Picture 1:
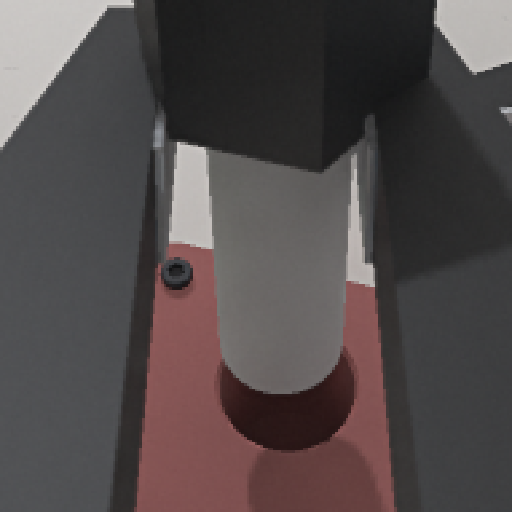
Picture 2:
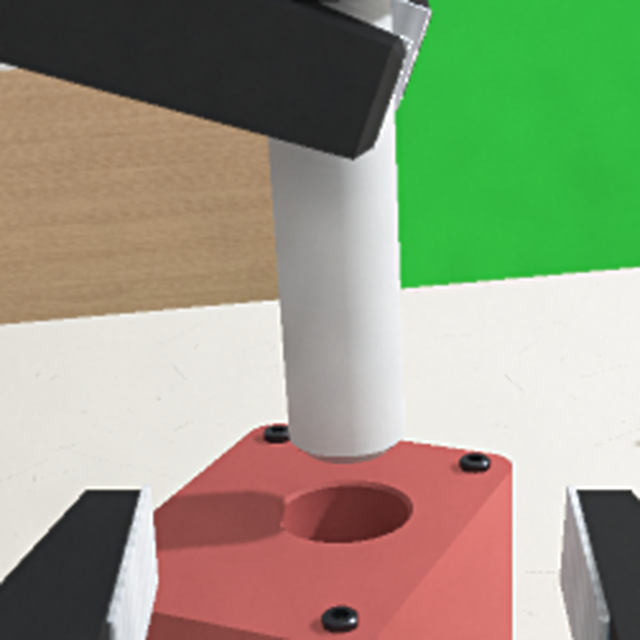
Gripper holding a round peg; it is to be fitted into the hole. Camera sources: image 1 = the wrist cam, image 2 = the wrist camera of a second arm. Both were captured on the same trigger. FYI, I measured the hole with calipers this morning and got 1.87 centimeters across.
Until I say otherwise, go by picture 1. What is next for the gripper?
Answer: It's lined up and straight, so slide it straight in.
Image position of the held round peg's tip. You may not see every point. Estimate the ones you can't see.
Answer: (281, 345)
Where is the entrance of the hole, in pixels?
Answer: (287, 385)
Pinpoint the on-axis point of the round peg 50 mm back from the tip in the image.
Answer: (279, 122)
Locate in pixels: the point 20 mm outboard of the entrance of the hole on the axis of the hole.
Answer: (287, 312)
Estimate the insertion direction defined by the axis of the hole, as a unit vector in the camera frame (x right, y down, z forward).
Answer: [0.01, 0.63, 0.78]
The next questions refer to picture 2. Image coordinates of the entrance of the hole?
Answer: (344, 510)
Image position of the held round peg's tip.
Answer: (347, 445)
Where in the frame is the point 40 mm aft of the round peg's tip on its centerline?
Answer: (332, 162)
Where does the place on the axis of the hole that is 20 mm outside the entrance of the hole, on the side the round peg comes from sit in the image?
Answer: (337, 380)
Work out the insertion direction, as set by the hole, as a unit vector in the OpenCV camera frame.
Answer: [0.04, 0.89, 0.46]
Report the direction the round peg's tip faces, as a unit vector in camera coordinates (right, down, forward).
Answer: [0.04, 0.89, 0.46]
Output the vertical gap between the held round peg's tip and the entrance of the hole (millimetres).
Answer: 10 mm
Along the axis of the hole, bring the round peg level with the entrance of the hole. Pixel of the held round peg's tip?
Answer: (350, 508)
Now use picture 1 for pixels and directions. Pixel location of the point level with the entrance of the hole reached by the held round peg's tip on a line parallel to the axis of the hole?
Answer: (281, 380)
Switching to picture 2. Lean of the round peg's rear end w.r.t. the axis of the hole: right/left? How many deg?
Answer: 0 deg
